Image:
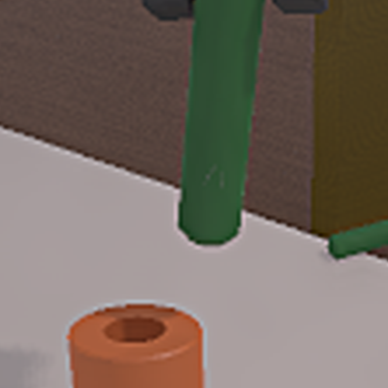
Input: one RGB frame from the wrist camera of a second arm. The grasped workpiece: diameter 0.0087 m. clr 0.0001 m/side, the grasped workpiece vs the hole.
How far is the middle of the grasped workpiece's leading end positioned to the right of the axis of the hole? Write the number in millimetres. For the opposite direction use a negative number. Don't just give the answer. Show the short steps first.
Lower end at (207, 238), hole at (134, 329)
Gap along the axis ≈ 11.5 mm
Pushed straight in, it lands at (210, 317)
Its miss has a component of 76.2 px right
Scale that way ≈ 7.02 px/mm
Offset = 76.2 / 7.02 = 10.9 mm
=> +10.9
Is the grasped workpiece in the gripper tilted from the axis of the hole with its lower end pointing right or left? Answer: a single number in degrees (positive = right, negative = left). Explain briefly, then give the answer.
Lower end at (207, 238)
30 mm back along its center line: (229, 5)
If it were straight, that would be at (198, 2)
The difference has a component of 30.2 px right
At about 8.04 px/mm, that's 30.2 / 8.04 = 3.8 mm
Its back end leans asin(3.8 / 30) = 7° that way, so its lower end points left
=> -7
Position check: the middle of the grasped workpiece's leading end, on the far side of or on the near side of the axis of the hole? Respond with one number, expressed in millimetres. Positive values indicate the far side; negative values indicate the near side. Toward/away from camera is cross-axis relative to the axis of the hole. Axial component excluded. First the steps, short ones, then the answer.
Lower end at (207, 238), hole at (134, 329)
Gap along the axis ≈ 11.5 mm
Pushed straight in, it lands at (210, 317)
Its miss has a component of 9.8 px to the far side
Scale that way ≈ 2.87 px/mm
Offset = 9.8 / 2.87 = 3.4 mm
=> +3.4
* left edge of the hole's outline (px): (103, 331)
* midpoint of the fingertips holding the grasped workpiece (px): (235, 10)
